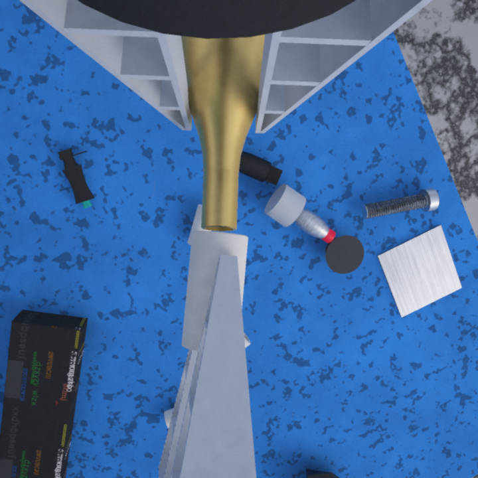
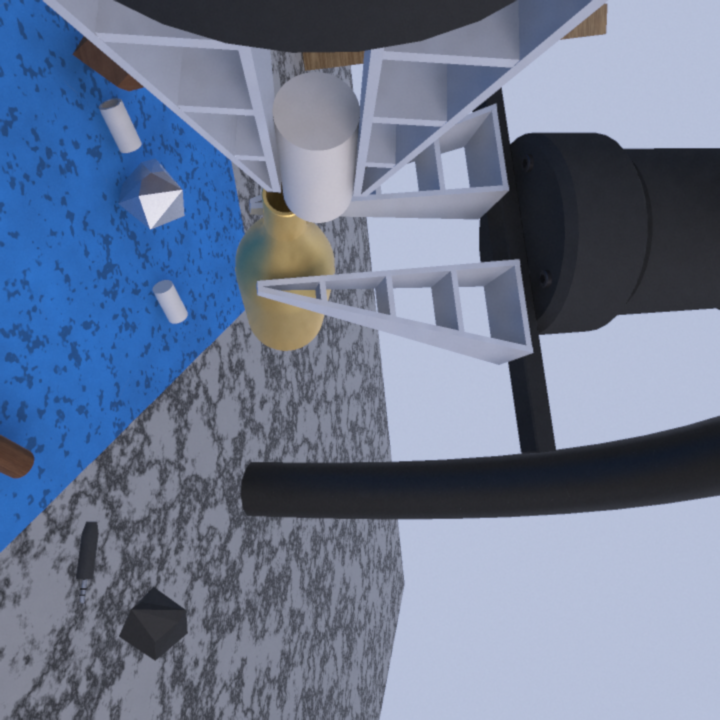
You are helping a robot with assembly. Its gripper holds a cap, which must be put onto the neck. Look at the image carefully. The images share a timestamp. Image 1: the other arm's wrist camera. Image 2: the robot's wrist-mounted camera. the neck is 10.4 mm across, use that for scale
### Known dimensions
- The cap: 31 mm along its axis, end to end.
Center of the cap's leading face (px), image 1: (220, 233)
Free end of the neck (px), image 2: (285, 194)
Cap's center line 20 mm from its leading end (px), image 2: (317, 143)
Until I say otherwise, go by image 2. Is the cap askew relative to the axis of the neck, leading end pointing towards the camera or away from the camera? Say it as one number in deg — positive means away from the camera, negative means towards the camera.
-3
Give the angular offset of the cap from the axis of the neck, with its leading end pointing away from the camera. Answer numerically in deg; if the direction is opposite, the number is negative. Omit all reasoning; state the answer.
-3
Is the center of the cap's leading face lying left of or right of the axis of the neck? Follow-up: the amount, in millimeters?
7.2 mm right
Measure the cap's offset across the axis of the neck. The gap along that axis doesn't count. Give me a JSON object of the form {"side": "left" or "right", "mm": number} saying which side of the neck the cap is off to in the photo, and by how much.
{"side": "right", "mm": 7.2}
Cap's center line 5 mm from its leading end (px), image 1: (218, 252)
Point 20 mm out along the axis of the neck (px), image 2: (284, 152)
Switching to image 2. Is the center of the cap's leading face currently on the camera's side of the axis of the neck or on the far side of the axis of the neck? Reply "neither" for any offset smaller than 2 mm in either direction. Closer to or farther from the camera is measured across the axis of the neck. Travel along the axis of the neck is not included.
neither
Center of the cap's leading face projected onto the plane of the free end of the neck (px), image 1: (220, 225)
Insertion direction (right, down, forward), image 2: [-0.11, 0.15, 0.98]
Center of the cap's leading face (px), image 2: (317, 191)
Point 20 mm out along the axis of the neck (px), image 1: (216, 298)
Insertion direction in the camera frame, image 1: [0.03, -0.99, 0.11]
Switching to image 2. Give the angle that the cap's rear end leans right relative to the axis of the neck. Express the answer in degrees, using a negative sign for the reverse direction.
-3
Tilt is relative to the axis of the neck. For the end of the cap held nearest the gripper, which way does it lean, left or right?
left
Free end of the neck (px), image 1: (218, 228)
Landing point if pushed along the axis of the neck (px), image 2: (317, 195)
